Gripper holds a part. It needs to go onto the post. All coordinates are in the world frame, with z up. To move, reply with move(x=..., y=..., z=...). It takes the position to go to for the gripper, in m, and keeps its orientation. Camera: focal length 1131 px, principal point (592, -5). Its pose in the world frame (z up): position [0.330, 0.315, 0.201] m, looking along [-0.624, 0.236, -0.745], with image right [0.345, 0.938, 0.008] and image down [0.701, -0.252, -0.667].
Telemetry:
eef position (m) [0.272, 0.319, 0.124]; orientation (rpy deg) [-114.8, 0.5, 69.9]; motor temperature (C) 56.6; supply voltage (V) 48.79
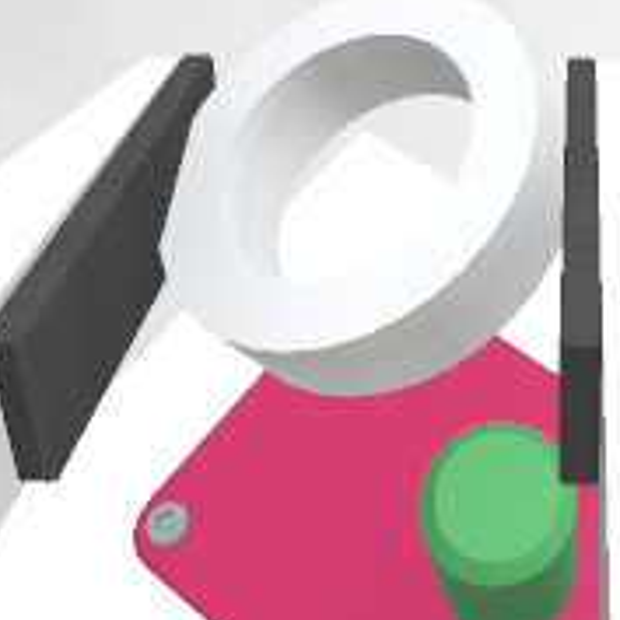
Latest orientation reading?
[-114.8, 0.5, 69.9]
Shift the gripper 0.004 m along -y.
move(x=0.272, y=0.315, z=0.124)
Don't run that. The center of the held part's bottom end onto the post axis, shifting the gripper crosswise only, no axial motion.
move(x=0.274, y=0.323, z=0.124)
